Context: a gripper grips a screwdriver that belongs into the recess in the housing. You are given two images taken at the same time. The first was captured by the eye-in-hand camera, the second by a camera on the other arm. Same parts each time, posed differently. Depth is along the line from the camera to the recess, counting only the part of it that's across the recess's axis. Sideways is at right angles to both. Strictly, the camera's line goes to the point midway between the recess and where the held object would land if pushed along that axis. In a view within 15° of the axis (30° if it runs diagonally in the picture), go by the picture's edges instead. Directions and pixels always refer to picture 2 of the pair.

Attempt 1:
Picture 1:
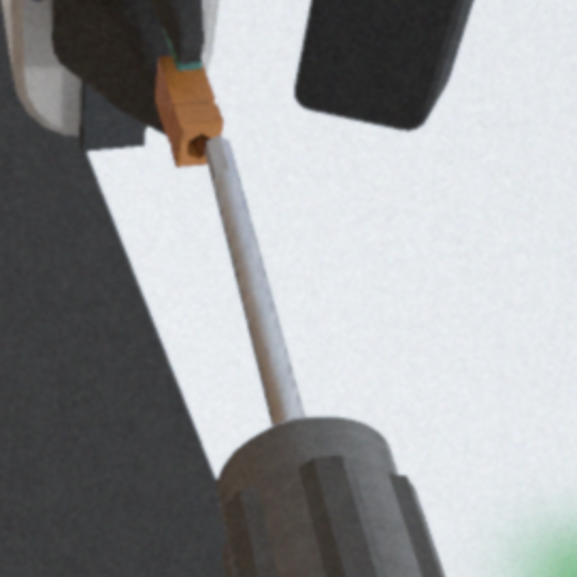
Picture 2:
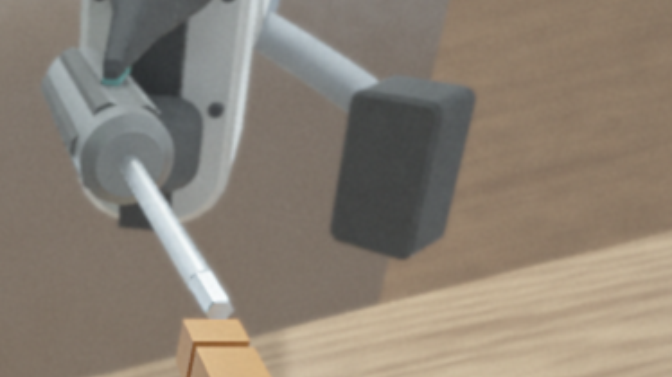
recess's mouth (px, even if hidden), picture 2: (205, 339)
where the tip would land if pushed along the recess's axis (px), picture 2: (230, 332)

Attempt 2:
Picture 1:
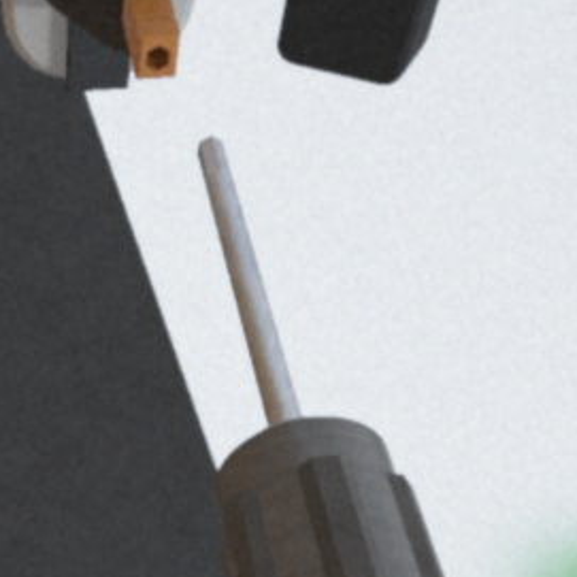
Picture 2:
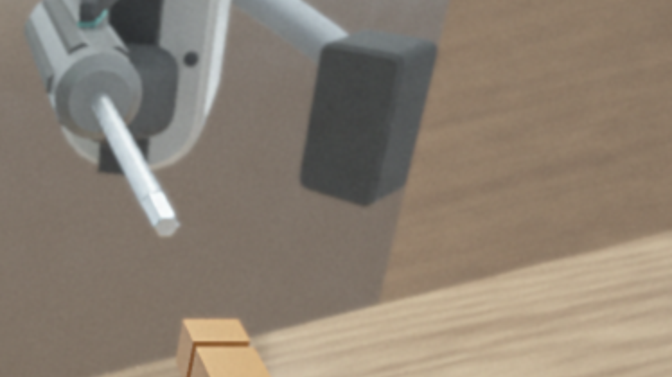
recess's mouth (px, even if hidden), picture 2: (205, 339)
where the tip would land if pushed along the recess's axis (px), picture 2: (212, 312)

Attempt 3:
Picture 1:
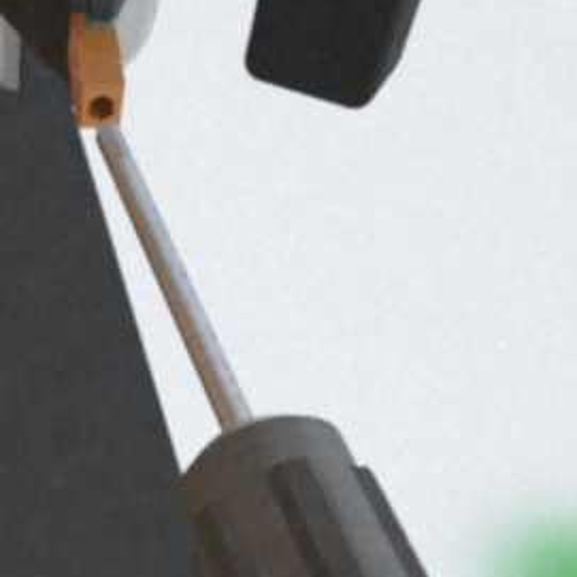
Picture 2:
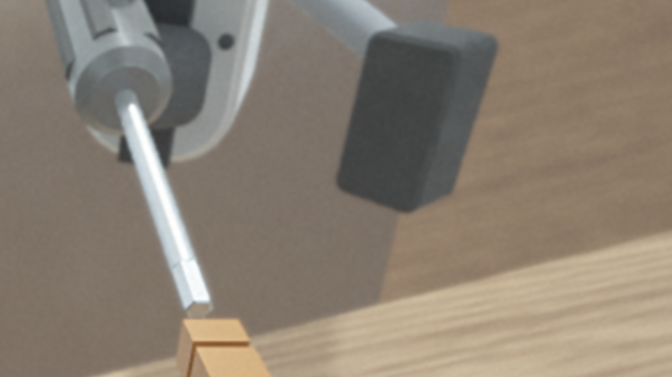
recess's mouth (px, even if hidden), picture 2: (205, 339)
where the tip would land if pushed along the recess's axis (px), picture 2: (214, 339)
